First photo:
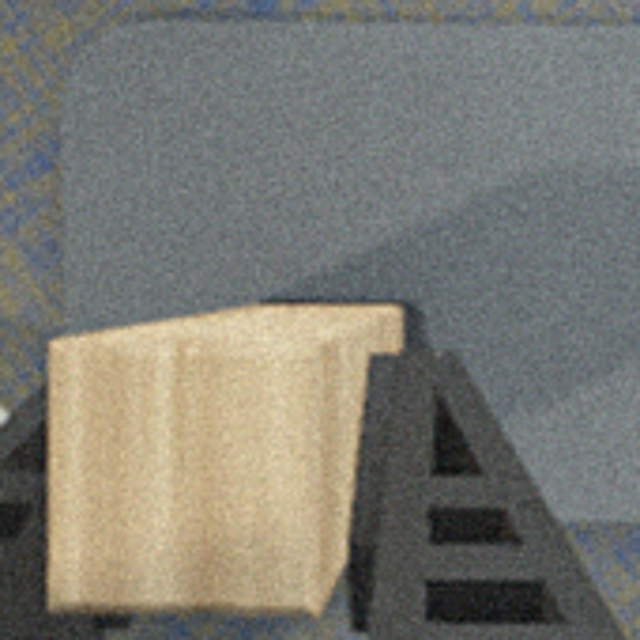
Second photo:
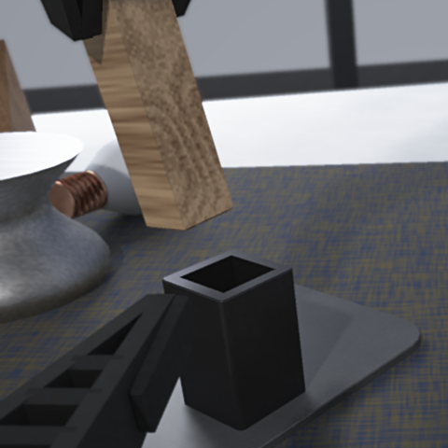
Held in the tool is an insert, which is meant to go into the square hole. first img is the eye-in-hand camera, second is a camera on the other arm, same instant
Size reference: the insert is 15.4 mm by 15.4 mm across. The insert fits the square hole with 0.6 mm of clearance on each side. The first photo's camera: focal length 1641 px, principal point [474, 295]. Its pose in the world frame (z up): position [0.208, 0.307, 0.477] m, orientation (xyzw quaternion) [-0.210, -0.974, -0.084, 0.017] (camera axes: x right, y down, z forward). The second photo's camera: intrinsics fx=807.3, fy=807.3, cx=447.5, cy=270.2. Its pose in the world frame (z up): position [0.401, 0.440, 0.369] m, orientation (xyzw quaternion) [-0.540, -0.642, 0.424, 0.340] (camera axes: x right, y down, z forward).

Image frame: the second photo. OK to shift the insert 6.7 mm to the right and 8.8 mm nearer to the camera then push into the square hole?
Not yet. Tilt the insert's rear end 8 deg to the right and 4 deg nearer to the camera, pivoting on its tip. Then make that move, and push it straight in.
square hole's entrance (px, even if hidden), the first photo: [333, 447]
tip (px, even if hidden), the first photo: [331, 376]
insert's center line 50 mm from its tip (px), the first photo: [271, 418]
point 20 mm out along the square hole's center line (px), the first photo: [330, 494]
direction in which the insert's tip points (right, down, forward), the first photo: [0.01, -0.02, 1.00]
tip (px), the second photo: [191, 218]
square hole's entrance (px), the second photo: [227, 273]
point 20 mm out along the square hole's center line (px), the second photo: [216, 196]
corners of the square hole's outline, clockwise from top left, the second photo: [178, 277], [231, 255], [275, 269], [223, 293]
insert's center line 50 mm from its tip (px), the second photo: [124, 13]
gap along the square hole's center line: 12.3 mm
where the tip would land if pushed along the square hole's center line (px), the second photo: [198, 263]
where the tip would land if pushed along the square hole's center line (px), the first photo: [332, 355]
